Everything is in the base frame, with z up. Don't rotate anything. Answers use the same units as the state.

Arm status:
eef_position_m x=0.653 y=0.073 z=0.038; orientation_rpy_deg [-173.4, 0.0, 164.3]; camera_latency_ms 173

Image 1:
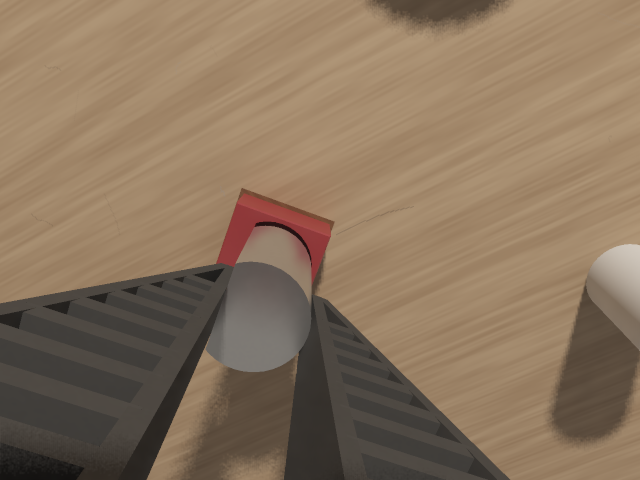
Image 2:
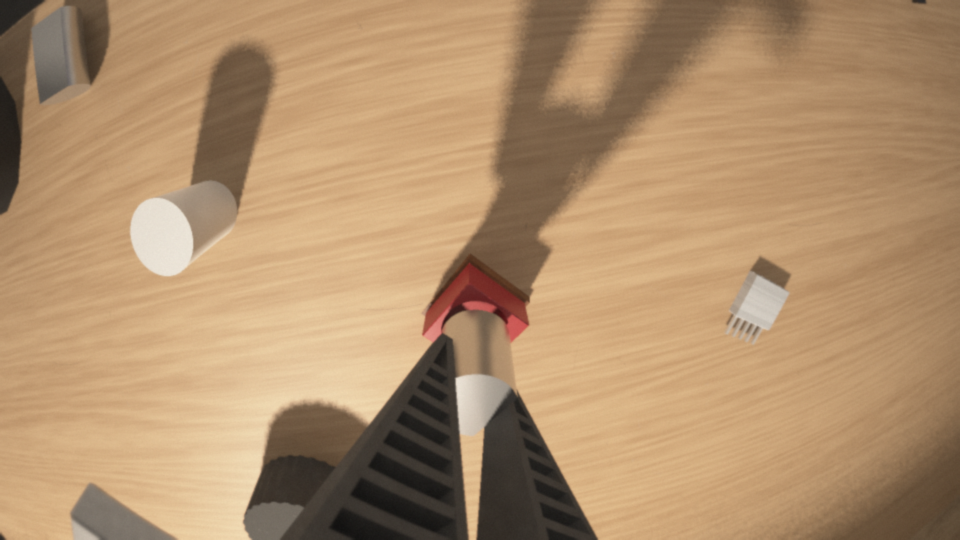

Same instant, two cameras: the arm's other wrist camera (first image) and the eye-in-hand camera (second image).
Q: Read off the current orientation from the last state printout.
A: [-173.4, 0.0, 164.3]
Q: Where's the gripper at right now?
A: x=0.653 y=0.073 z=0.038
